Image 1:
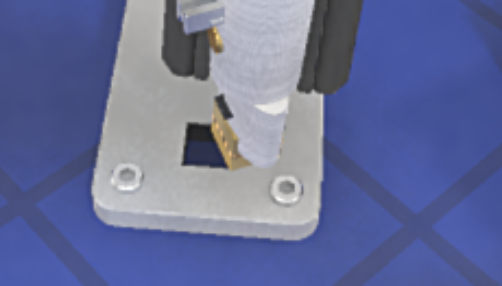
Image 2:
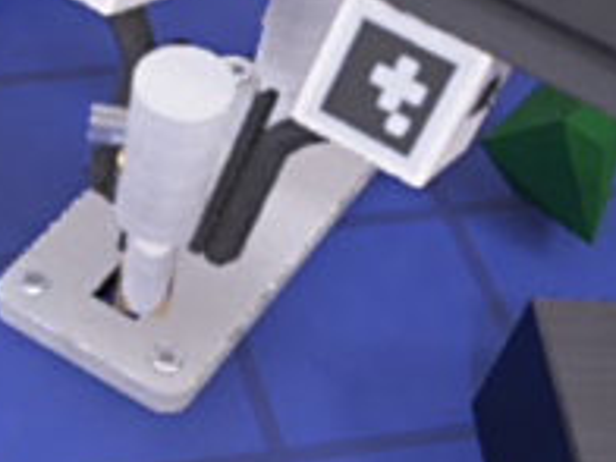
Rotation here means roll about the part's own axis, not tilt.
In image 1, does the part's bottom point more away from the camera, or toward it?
away
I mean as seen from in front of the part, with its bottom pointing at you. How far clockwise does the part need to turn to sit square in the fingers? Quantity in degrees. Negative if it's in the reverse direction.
-28
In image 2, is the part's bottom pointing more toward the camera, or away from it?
away
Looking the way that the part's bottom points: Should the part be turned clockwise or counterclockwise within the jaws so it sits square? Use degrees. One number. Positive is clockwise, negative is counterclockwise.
+28
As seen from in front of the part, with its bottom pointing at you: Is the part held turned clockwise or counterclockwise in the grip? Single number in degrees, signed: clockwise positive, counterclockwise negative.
+28
